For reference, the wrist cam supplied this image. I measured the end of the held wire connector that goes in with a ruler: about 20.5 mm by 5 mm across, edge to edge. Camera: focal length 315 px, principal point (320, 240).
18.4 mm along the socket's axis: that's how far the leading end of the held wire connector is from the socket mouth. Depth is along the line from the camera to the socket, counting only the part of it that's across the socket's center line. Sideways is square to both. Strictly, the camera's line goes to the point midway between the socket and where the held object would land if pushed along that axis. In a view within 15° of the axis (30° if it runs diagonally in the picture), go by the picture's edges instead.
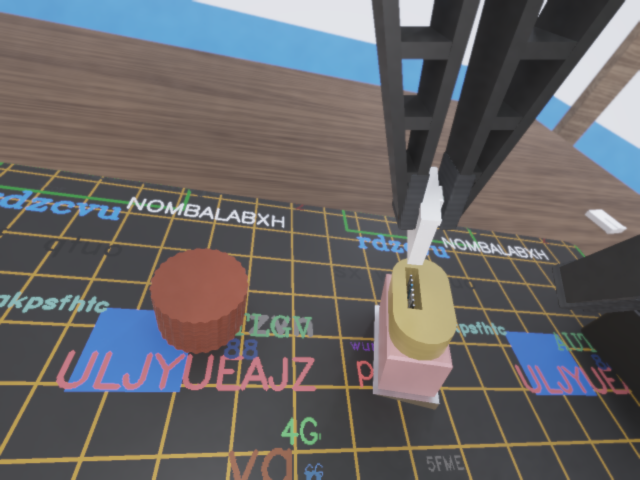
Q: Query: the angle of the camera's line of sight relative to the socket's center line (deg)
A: 42

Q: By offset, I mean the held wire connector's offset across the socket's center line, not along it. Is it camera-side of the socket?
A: No.

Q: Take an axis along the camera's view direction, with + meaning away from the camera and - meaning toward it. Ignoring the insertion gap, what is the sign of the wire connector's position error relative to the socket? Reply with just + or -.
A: +

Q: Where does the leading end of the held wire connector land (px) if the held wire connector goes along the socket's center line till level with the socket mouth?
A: (405, 273)

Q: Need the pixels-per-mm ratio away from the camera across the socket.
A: 1.9

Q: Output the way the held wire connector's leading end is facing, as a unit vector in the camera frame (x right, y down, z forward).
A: [0.07, 0.57, 0.82]

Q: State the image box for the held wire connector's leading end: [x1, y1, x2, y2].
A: [407, 219, 421, 265]

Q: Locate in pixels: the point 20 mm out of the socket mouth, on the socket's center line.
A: (424, 251)

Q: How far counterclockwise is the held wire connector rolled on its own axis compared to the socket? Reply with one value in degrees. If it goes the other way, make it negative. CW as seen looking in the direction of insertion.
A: -1

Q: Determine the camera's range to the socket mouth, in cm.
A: 13.1 cm

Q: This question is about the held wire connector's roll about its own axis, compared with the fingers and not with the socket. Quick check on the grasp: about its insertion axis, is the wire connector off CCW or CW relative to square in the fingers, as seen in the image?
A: CW

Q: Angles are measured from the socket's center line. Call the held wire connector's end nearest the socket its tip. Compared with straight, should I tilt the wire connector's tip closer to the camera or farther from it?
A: Closer to the camera.

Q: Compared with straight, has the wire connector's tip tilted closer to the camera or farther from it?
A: Farther from the camera.

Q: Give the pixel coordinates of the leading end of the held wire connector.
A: (414, 241)

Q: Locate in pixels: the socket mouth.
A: (413, 287)
